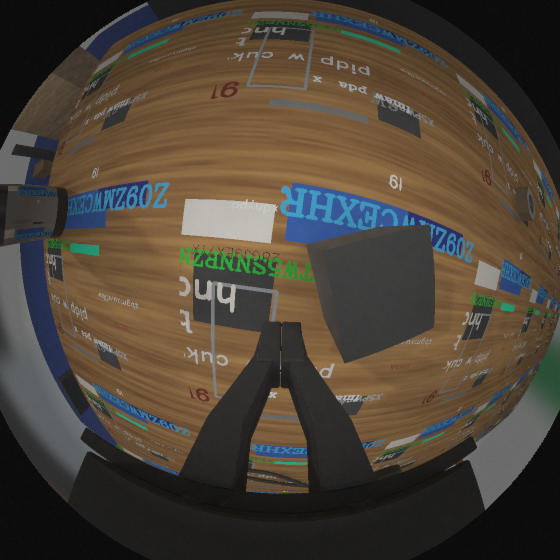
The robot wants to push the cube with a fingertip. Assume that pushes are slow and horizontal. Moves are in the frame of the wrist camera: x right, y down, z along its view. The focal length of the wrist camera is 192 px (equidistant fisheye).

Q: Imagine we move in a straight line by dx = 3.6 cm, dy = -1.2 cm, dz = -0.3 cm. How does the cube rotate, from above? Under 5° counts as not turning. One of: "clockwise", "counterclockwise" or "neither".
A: counterclockwise

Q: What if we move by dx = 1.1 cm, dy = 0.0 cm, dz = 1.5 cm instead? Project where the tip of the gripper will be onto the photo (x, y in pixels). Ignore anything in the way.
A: [300, 329]

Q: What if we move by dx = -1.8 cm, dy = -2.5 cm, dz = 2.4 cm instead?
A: [250, 284]

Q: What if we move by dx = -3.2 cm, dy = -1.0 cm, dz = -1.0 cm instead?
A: [210, 319]

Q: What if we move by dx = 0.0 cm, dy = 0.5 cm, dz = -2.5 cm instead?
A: [281, 368]
